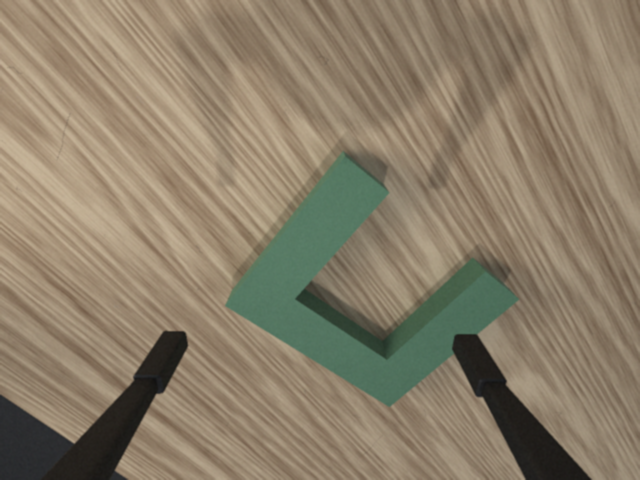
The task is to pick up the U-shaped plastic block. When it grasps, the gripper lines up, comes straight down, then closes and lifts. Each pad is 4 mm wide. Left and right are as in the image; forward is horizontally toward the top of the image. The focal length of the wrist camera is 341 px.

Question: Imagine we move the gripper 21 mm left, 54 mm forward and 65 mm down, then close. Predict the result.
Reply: A finger catches its edge, and pushes it aside.

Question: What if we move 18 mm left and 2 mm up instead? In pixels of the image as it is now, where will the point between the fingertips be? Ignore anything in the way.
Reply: [266, 343]

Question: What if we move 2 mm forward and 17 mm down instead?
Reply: [320, 307]
